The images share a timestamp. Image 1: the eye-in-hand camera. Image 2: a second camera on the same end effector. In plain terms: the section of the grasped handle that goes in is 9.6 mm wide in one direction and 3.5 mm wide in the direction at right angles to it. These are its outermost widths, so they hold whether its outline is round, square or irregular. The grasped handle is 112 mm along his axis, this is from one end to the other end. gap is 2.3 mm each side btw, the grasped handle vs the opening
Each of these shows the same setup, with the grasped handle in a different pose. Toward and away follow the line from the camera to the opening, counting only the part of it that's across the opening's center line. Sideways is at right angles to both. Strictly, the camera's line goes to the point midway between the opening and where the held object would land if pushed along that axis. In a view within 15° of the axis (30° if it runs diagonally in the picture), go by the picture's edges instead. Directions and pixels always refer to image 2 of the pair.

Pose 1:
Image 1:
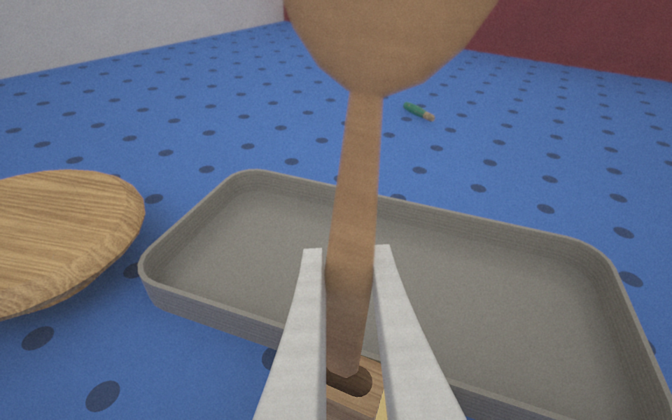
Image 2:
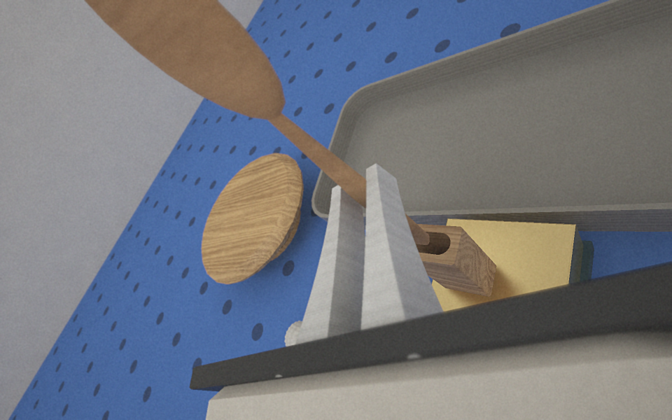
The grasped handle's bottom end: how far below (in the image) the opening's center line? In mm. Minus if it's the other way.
2
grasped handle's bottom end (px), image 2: (421, 241)

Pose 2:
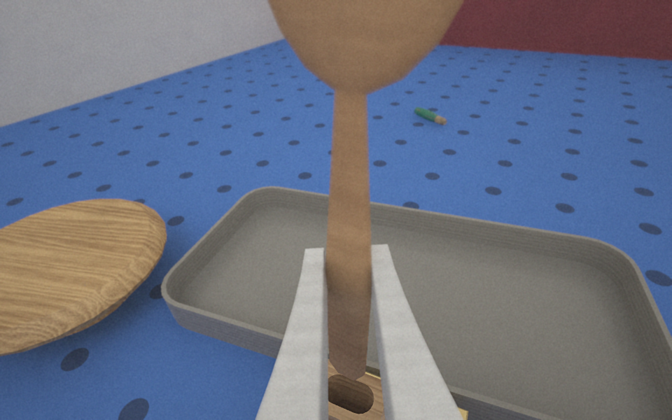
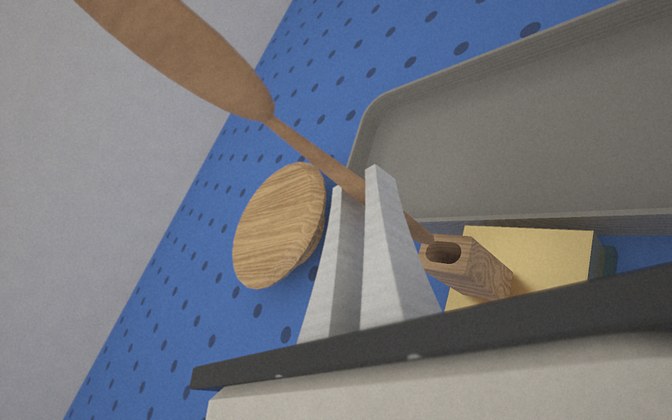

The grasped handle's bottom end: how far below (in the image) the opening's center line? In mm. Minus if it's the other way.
0

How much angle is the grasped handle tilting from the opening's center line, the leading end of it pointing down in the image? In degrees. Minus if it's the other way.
1.3
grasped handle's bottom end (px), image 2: (427, 241)

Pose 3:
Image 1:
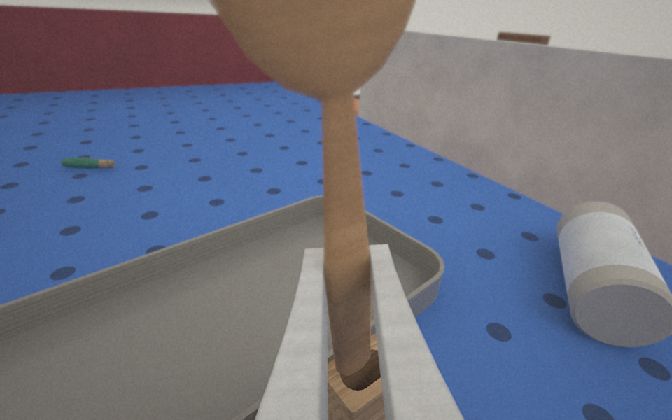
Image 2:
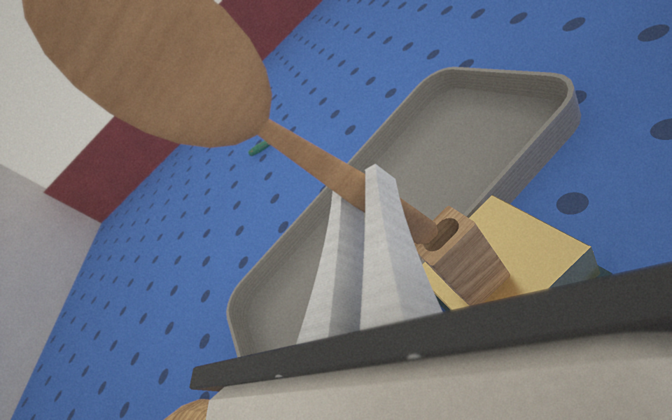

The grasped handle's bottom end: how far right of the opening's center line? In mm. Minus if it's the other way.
-3

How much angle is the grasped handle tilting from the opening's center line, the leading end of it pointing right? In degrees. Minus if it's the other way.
9.6
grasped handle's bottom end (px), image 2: (431, 236)

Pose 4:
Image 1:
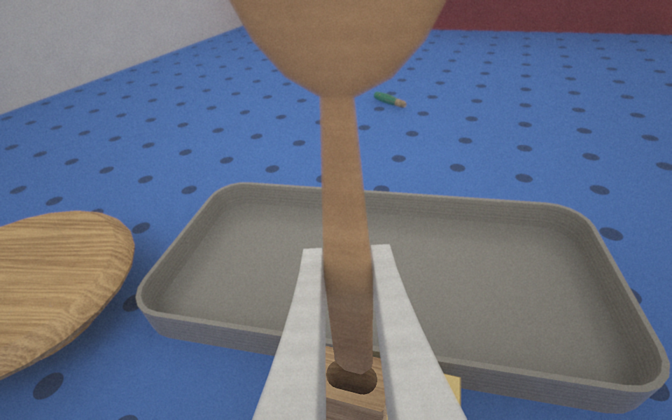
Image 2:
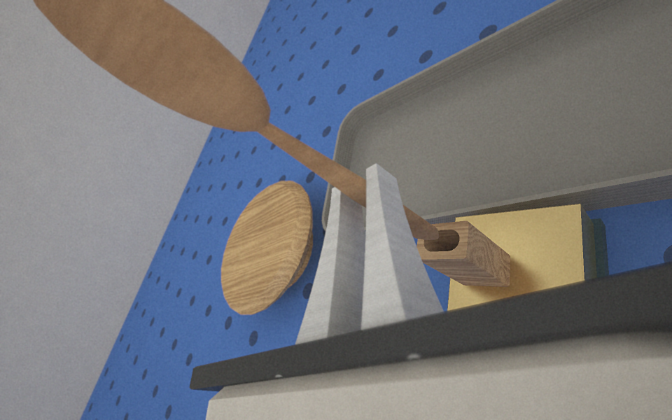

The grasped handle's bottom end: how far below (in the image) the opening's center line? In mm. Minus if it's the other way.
1

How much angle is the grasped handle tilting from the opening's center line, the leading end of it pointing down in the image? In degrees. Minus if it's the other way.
-0.1
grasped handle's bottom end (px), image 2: (431, 236)
